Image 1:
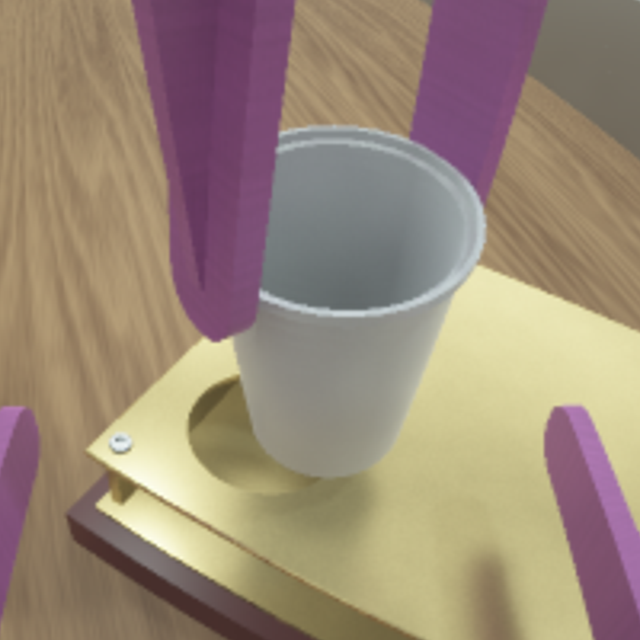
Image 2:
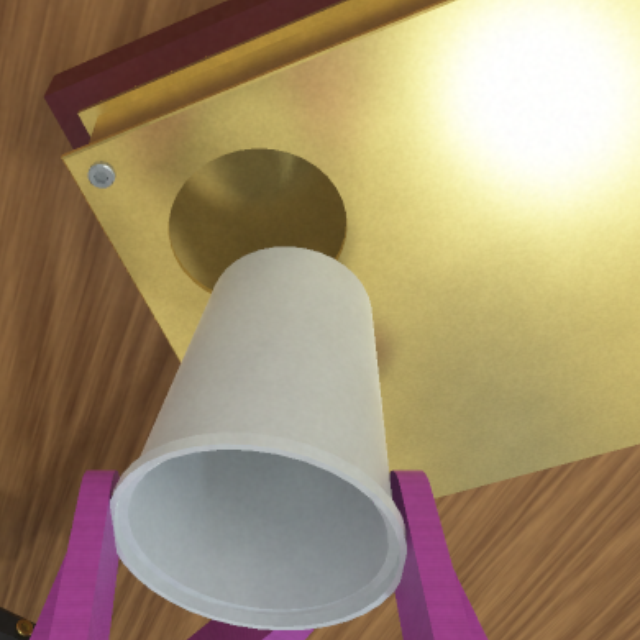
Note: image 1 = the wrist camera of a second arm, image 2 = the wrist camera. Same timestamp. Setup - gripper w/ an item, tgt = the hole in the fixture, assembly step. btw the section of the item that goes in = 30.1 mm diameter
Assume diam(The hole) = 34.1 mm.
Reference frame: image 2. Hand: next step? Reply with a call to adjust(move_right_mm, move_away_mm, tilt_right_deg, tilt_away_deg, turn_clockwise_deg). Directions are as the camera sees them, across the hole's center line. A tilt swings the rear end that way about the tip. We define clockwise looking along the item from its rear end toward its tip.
adjust(-4.9, -11.1, 9, -2, 0)
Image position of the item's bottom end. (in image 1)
x=326, y=410
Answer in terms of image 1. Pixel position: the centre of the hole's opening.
x=266, y=428
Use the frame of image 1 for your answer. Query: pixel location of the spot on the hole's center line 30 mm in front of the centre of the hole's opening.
x=277, y=323
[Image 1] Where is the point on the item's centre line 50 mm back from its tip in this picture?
x=340, y=217
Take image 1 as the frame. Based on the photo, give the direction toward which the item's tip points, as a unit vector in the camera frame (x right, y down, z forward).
[0.02, 0.68, 0.73]
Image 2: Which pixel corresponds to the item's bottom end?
x=290, y=313
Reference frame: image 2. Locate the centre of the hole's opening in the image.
x=257, y=231
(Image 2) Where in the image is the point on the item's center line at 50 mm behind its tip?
x=255, y=534
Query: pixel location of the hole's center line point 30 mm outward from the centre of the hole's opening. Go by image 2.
x=262, y=325
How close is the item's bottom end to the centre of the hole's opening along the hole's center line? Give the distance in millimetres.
12 mm
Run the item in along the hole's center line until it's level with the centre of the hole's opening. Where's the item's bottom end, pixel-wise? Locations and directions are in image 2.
x=286, y=278
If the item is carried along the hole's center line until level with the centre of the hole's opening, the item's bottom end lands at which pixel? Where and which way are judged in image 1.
x=319, y=448
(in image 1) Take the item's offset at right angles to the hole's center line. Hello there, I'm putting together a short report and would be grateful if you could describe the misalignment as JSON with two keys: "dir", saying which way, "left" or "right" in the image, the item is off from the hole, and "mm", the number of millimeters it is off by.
{"dir": "right", "mm": 12}
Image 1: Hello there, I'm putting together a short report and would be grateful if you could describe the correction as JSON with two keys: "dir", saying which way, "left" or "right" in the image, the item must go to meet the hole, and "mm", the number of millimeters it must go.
{"dir": "left", "mm": 12}
